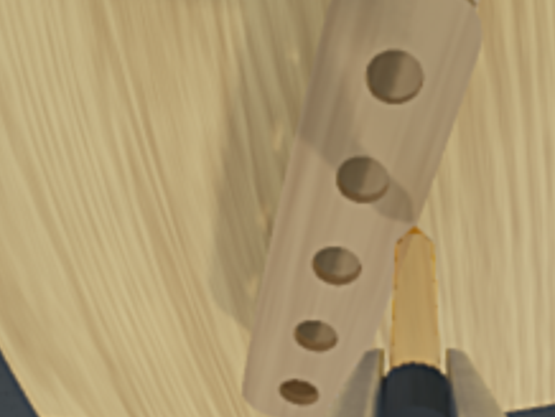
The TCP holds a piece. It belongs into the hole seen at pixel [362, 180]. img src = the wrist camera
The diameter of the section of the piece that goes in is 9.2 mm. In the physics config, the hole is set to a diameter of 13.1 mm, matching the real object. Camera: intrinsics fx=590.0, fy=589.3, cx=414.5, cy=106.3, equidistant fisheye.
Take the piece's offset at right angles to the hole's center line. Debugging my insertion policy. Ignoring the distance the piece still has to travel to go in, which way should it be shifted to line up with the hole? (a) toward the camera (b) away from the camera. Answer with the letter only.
a
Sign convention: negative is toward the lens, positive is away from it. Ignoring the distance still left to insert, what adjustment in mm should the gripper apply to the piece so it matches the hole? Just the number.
-11
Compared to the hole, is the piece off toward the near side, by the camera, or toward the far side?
Toward the far side, 11 mm.
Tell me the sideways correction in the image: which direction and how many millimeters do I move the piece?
Left, 14 mm
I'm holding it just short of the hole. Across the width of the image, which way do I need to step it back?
To the left.
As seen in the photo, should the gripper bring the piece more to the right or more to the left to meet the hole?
It should bring it more to the left.
